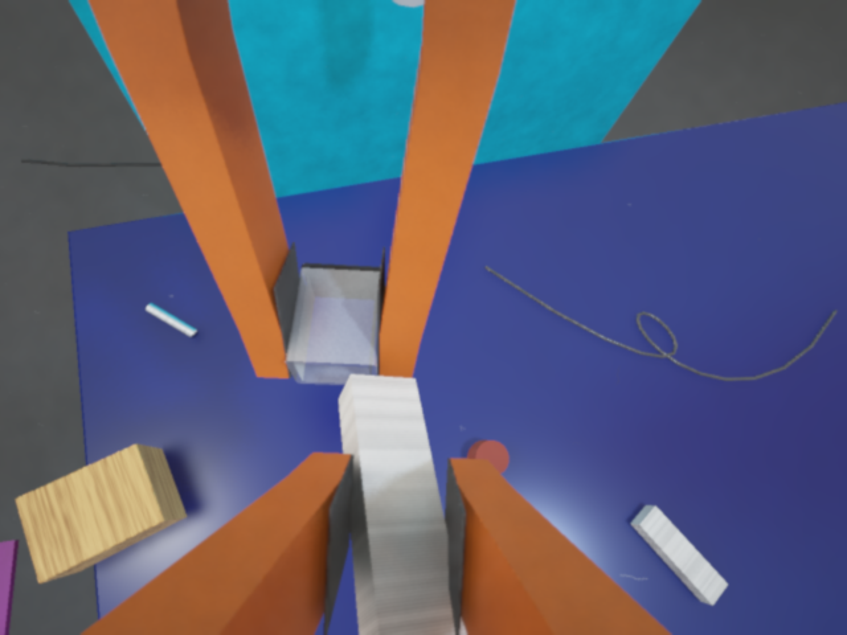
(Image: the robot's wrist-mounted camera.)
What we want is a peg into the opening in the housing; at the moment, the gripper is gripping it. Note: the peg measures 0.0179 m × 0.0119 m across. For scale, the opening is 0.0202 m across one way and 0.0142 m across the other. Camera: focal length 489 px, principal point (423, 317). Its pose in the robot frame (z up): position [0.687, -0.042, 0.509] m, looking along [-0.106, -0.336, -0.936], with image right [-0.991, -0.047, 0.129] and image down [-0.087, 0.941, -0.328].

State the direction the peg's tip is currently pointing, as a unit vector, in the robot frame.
[0.18, -0.91, -0.37]
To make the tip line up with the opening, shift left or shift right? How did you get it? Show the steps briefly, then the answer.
Tip at (376, 389), opening at (334, 374)
Gap along the axis ≈ 5.5 mm
Pushed straight in, it lands at (378, 370)
Its miss has a component of 43.4 px right
Scale that way ≈ 3.6 px/mm
Offset = 43.4 / 3.6 = 12.1 mm
Answer: left
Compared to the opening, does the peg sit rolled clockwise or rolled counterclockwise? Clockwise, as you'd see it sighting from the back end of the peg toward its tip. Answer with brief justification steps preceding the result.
Across its tip, its midline runs from (344, 387) to (407, 390)
Matched to the opening, that would run from (343, 393) to (409, 384)
So it's rolled about 21° clockwise
Answer: clockwise
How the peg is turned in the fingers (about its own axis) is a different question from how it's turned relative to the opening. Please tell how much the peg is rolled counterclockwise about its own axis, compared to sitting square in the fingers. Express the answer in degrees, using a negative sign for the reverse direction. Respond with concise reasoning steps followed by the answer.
Across its tip, its midline runs from (344, 387) to (407, 390)
Square in the fingers, that would run from (343, 393) to (409, 385)
So it's rolled about 19° clockwise
Answer: -19
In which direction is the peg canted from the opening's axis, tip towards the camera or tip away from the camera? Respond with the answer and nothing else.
away
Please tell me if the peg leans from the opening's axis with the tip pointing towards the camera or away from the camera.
away
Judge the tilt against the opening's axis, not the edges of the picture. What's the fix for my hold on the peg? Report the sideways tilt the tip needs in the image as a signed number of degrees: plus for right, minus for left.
10°
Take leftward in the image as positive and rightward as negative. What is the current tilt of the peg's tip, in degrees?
10°
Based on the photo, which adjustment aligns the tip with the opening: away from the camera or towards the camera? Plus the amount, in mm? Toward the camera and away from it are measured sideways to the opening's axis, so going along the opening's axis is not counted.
away, 6.5 mm
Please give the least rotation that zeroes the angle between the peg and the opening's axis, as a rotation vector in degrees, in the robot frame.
[-15, 1, -10]
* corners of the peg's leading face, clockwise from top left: (350, 374), (415, 378), (400, 402), (338, 399)
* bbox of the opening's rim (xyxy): [293, 363, 371, 384]
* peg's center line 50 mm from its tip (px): (407, 594)
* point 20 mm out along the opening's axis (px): (325, 445)
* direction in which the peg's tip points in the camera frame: [-0.18, -0.75, 0.63]
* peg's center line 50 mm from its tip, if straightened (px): (360, 602)
